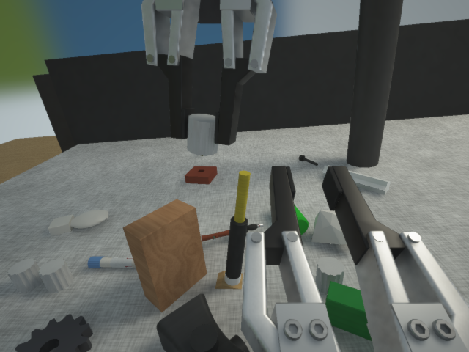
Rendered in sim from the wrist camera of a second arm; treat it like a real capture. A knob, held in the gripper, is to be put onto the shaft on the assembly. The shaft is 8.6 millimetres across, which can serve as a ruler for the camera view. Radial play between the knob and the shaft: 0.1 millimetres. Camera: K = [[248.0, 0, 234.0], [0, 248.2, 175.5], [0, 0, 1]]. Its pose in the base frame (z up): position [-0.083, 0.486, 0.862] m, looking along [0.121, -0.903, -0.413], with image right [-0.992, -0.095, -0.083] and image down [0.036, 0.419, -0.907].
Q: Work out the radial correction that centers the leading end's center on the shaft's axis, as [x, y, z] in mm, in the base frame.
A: [-31.2, -3.4, -5.4]
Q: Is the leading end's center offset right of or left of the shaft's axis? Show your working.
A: Leading end at [202, 149], shaft at [244, 173]
Gap along the axis ≈ 15.5 mm
Pushed straight on, it lands at [201, 169]
Its miss has a component of 43.2 px left
Scale that way ≈ 1.36 px/mm
Offset = 43.2 / 1.36 = 31.8 mm
Final answer: Left
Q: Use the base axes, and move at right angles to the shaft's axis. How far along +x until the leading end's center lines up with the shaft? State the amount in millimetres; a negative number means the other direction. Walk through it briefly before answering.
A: Move right ≈ 31.8 mm, along [-0.98, -0.10, -0.17]
Move farther from the camera ≈ 0.1 mm, along [0.10, -0.99, 0.02]
x: 31.8 × -0.98 + 0.1 × 0.1 = -31.2 mm
Final answer: -31.2
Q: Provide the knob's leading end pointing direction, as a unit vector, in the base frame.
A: [0.22, -0.03, -0.98]
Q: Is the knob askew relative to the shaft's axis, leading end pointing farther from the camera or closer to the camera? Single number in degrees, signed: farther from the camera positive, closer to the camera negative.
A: 2
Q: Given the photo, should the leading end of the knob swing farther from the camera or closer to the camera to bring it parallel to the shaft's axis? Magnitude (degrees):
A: Closer, 2°
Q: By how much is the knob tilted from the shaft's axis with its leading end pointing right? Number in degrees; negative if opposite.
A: -3
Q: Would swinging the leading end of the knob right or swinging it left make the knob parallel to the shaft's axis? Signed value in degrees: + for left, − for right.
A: -3
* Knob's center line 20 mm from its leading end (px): [204, 122]
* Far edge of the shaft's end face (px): [244, 170]
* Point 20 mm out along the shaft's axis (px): [247, 147]
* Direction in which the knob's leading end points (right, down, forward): [-0.13, 0.88, 0.45]
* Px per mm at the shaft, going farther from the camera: 0.6
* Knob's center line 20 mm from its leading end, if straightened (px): [203, 121]
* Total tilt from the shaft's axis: 3°
